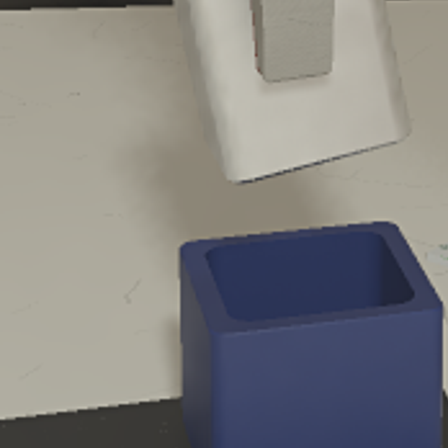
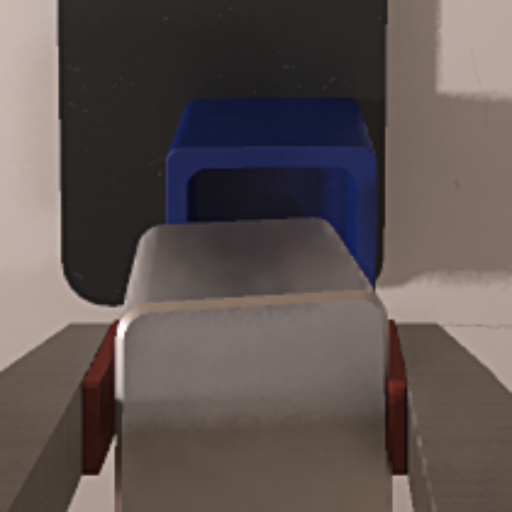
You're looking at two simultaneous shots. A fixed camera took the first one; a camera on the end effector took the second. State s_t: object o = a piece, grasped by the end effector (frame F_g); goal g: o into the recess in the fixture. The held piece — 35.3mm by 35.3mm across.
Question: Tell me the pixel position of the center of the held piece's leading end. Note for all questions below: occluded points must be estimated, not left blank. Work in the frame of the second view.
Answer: [239, 322]
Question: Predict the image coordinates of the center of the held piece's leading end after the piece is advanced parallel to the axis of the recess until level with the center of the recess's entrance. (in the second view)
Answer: [245, 244]
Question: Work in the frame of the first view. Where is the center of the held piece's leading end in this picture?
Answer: [307, 138]
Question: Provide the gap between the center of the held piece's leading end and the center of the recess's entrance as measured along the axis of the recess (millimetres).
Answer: 30.9 mm
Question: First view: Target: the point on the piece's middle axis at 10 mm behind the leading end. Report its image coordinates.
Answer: [297, 90]
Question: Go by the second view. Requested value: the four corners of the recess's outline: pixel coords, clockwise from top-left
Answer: [186, 168], [356, 166], [355, 329], [186, 333]
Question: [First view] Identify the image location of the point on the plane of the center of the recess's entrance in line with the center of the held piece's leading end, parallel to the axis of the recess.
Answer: [308, 286]
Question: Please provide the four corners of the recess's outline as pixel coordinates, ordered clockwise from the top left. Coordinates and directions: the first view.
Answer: [201, 247], [378, 229], [420, 302], [231, 323]
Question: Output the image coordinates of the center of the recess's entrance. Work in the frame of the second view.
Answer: [271, 250]
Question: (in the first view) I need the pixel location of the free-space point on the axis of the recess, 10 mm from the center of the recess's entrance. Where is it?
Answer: [308, 227]
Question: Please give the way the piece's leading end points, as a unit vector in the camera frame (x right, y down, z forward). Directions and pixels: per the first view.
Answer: [0.15, 0.96, 0.25]
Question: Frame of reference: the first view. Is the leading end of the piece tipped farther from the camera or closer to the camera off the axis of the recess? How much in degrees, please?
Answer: Closer, 3.4°
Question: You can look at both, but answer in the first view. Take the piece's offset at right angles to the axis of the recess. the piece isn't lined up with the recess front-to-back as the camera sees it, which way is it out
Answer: forward, toward the camera
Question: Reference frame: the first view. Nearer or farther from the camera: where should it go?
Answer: farther
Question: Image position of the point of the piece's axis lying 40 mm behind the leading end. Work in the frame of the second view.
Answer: [254, 429]
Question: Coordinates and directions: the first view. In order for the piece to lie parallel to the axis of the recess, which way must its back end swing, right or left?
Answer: Right
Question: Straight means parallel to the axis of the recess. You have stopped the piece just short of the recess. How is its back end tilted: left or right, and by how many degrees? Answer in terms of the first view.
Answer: Left, 11.1°
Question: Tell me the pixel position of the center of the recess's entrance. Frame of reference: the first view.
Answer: [308, 274]
